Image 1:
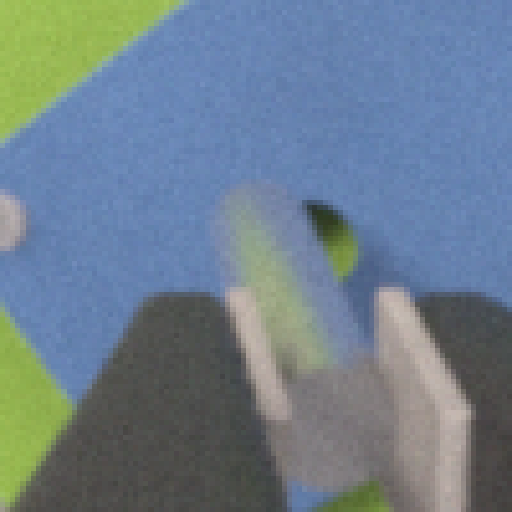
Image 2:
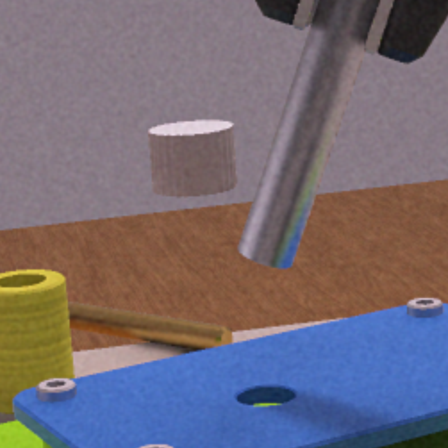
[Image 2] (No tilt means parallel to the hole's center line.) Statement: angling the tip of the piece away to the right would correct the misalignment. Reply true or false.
true

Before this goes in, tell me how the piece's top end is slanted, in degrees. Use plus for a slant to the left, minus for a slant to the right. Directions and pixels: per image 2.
-21°

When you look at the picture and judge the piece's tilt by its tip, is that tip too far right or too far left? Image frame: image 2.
The tip is too far left.

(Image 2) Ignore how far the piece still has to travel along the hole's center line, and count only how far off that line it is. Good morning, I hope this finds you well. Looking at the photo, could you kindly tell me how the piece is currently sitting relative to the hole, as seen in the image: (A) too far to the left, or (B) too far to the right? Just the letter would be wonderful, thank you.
B

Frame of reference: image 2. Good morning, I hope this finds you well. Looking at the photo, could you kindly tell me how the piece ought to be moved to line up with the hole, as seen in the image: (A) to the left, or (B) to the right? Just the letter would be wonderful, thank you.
A

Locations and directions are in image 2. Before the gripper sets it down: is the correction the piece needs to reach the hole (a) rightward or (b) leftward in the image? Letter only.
b

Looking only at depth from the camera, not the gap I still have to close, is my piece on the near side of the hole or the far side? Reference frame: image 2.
It's on the far side.

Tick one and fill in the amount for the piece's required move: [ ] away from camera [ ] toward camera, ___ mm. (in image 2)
Toward camera, 6 mm

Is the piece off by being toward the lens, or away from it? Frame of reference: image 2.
Away from the lens, 6 mm.

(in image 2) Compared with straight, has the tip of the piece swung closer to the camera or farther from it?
farther
